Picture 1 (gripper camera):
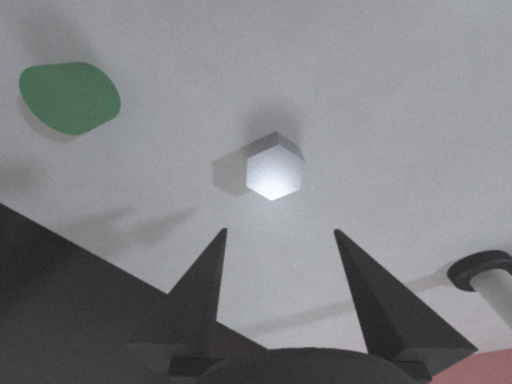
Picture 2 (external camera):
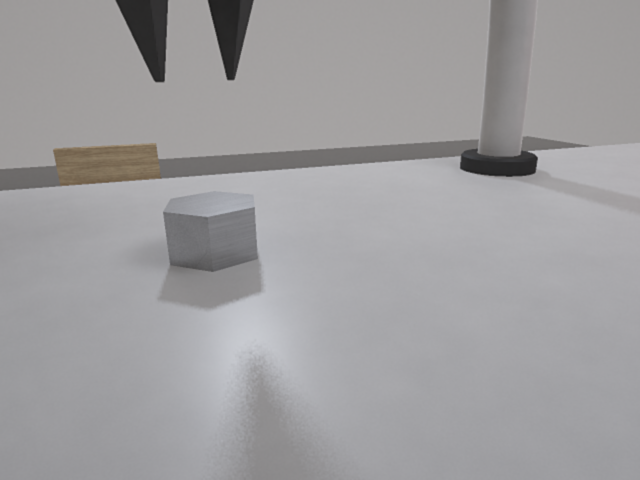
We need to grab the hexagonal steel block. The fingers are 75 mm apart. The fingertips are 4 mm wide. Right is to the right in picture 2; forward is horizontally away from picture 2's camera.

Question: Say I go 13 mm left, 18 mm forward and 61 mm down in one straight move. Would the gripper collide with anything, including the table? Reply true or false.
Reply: false
